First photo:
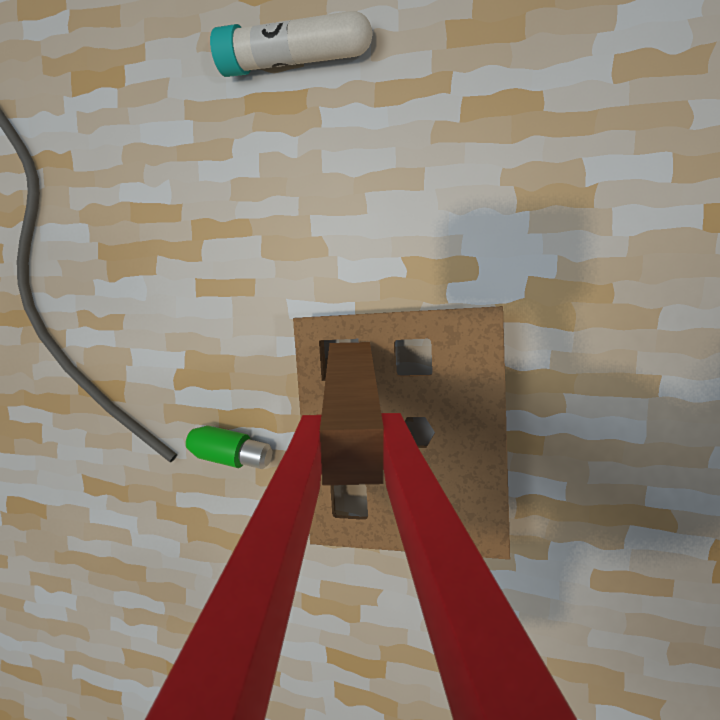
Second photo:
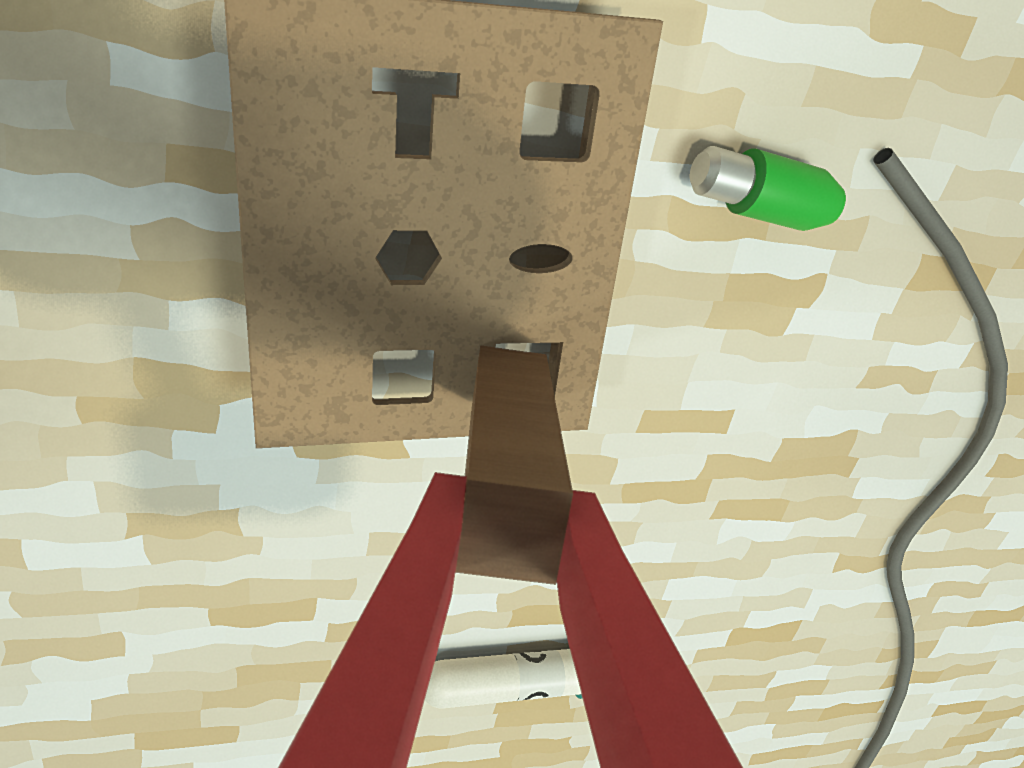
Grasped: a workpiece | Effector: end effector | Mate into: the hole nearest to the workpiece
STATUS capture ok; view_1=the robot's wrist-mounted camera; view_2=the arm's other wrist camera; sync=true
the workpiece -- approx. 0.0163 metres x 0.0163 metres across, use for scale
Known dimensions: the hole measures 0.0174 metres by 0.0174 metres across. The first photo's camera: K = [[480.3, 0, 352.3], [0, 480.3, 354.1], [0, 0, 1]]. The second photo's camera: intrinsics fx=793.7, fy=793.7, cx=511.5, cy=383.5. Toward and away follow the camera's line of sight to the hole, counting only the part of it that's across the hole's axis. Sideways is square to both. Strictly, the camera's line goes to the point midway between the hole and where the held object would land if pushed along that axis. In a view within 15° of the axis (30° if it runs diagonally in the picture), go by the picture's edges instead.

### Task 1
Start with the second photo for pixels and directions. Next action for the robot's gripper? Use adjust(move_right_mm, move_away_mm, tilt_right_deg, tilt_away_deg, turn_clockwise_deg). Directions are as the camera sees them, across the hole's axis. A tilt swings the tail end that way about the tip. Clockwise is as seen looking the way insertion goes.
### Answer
adjust(4.8, 2.9, 7, 18, -4)
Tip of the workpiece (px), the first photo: (350, 361)
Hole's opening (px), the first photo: (339, 360)
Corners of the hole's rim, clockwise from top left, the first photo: (318, 340), (358, 338), (361, 380), (321, 380)
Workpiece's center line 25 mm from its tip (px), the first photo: (350, 384)
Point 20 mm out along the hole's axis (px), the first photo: (324, 366)
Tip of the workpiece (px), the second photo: (508, 381)
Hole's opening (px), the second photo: (526, 373)
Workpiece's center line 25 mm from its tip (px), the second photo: (509, 417)
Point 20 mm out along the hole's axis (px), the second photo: (548, 416)
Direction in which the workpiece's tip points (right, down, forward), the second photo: [-0.01, -0.31, 0.95]
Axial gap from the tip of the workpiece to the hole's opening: 3.9 mm
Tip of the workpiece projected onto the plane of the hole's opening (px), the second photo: (504, 373)
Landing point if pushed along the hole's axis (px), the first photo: (352, 360)
